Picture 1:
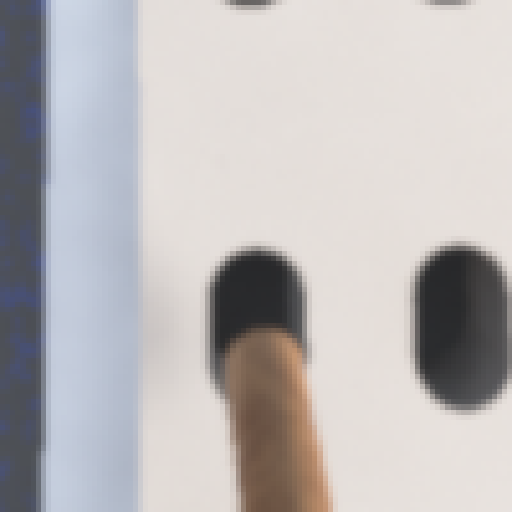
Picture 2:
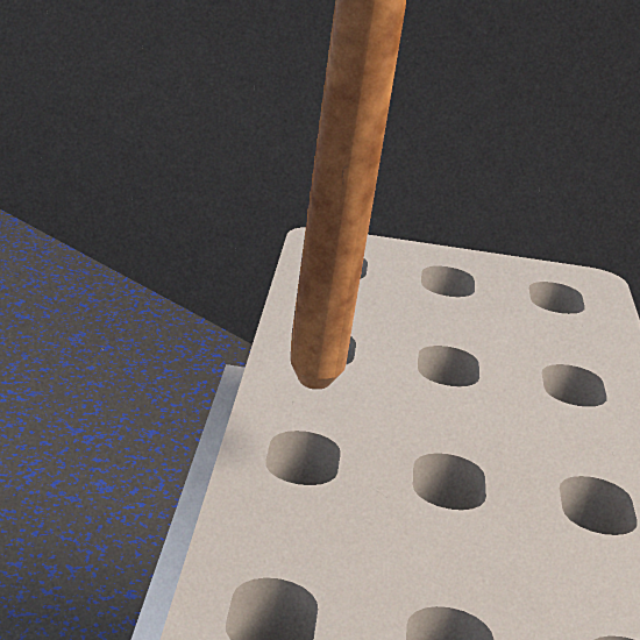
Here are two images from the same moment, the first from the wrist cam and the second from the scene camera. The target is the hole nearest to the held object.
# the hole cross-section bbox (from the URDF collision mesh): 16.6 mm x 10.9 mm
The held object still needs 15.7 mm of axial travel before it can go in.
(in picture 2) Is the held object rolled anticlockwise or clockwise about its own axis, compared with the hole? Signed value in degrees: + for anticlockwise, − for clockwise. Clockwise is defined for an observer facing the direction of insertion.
5
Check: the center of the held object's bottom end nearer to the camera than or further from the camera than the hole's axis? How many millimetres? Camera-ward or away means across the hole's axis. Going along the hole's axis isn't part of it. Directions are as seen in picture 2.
Nearer, 2.7 mm
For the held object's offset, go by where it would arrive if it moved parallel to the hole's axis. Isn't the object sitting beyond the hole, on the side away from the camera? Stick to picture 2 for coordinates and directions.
No
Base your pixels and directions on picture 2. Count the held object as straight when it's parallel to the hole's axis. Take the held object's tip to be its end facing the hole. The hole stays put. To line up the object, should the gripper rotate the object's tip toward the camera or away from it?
Rotate the tip 11° toward the camera.
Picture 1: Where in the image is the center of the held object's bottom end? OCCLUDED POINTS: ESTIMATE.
[265, 384]
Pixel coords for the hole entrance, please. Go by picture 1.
[257, 330]
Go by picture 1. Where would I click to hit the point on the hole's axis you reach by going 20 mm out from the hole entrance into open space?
[267, 361]
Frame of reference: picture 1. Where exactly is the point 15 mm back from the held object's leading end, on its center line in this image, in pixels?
[274, 447]
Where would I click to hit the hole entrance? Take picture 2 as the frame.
[303, 457]
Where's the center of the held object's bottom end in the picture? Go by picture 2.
[315, 372]
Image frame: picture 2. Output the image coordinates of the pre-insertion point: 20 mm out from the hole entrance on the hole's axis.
[321, 337]
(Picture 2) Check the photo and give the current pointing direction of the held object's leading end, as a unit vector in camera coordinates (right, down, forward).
[-0.08, 0.77, 0.63]
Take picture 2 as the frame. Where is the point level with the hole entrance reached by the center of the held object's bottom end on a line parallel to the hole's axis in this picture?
[301, 465]
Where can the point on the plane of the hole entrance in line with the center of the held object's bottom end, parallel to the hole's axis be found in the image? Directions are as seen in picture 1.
[257, 358]
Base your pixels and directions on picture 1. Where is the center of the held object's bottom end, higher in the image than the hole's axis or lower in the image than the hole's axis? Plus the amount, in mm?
Lower, 2.8 mm
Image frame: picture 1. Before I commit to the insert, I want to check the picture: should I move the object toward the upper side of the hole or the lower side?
Move it toward the upper side in the picture.
